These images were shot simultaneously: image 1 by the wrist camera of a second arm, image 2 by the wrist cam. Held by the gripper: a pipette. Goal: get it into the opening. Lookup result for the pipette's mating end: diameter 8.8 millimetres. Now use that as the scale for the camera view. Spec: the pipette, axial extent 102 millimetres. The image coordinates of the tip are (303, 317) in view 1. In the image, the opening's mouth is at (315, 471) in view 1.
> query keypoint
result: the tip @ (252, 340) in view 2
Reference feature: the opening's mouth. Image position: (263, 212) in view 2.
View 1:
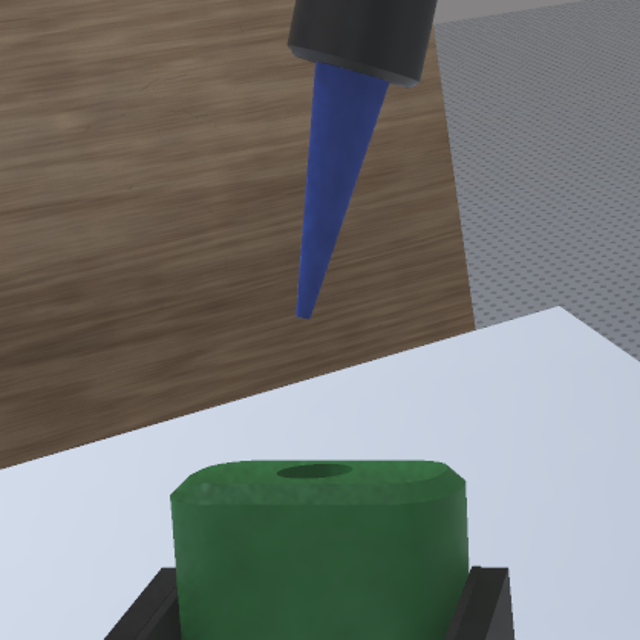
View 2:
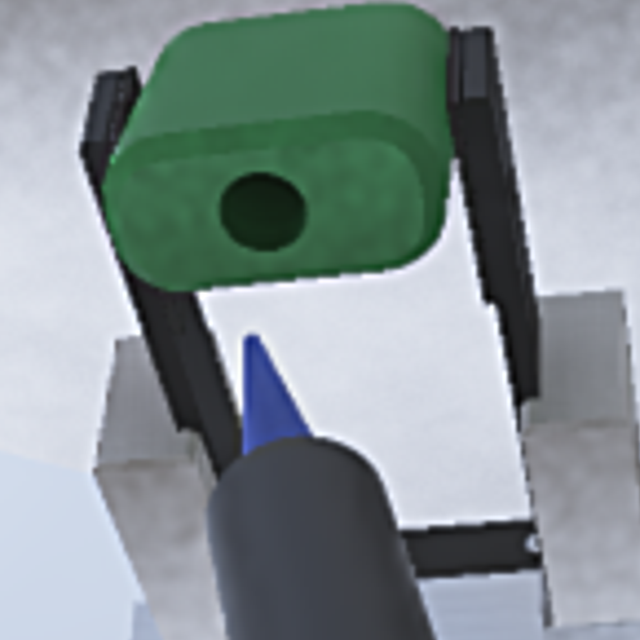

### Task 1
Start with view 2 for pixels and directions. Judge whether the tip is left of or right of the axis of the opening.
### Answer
Right

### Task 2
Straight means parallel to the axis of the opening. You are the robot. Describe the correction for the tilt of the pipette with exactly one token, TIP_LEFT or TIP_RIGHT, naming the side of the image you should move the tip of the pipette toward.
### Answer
TIP_RIGHT

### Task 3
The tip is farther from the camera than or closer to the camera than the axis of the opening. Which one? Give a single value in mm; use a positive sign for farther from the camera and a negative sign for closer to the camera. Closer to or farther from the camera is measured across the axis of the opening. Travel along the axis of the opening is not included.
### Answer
3.0

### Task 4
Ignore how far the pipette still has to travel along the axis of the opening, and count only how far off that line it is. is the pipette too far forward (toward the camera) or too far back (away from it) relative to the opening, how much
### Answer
too far back, 3.0 mm

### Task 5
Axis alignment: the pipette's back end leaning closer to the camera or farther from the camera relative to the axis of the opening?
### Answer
Closer

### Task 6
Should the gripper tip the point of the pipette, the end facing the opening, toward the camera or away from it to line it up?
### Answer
Toward the camera

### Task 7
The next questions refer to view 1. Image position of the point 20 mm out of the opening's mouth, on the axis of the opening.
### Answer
(305, 317)

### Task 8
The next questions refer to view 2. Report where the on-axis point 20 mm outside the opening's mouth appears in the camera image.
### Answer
(236, 307)

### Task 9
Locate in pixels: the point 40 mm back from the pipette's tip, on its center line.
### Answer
(312, 572)

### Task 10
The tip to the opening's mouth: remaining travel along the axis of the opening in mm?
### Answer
20.4 mm

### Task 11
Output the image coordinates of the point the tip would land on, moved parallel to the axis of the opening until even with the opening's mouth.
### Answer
(277, 242)

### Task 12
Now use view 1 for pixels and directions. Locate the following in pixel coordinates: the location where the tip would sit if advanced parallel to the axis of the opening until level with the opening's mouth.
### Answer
(312, 476)
